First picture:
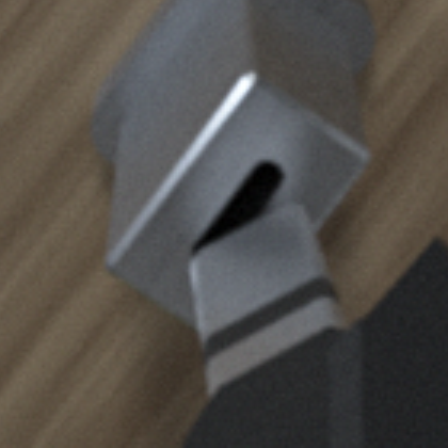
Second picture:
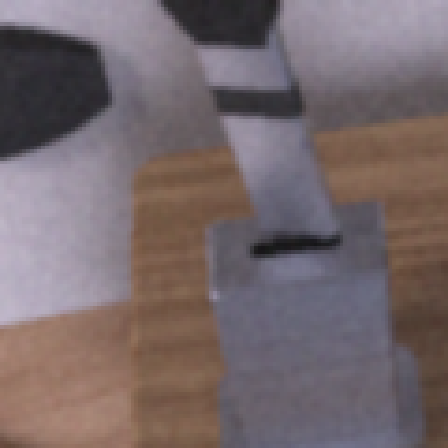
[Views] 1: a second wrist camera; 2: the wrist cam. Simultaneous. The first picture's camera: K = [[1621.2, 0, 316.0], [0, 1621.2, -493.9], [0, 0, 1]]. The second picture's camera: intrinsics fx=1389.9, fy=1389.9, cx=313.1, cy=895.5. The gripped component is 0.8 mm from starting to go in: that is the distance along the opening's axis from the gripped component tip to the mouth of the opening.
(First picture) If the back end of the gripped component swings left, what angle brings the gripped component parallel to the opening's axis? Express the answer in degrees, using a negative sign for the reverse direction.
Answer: +4

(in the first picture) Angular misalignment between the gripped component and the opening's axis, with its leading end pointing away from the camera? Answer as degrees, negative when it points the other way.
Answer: +8

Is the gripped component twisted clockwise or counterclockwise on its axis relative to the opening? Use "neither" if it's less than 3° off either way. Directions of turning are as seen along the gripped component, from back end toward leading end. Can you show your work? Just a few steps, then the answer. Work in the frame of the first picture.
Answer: Across its leading end, its midline runs from x=192, y=271 to x=306, y=210
Matched to the opening, that would run from x=212, y=295 to x=286, y=186
So it's rolled about 29° clockwise
So: Clockwise

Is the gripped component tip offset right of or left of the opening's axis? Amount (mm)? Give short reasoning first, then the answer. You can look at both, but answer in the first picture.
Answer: Leading end at x=249, y=240, opening at x=237, y=214
Gap along the axis ≈ 0.8 mm
Pushed straight in, it lands at x=249, y=233
Its miss has a component of 10.9 px right
Scale that way ≈ 17.71 px/mm
Offset = 10.9 / 17.71 = 0.6 mm
So: 0.6 mm right

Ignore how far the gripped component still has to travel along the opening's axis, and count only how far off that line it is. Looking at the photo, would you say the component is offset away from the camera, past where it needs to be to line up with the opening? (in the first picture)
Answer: Yes

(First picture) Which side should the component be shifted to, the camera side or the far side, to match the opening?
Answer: The camera side, 1.1 mm.
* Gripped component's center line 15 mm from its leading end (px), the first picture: x=280, y=365
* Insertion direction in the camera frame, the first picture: [-0.07, -0.09, 0.99]
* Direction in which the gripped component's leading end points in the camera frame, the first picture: [-0.14, 0.06, 0.99]
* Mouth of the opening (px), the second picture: x=295, y=245
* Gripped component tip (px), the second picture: x=300, y=225
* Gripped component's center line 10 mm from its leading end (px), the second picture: x=262, y=112
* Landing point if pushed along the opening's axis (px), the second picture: x=301, y=234

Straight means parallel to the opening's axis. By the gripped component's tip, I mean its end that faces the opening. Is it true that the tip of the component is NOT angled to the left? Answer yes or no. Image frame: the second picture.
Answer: yes

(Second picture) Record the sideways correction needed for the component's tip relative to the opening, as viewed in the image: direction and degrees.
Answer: Left, 9°
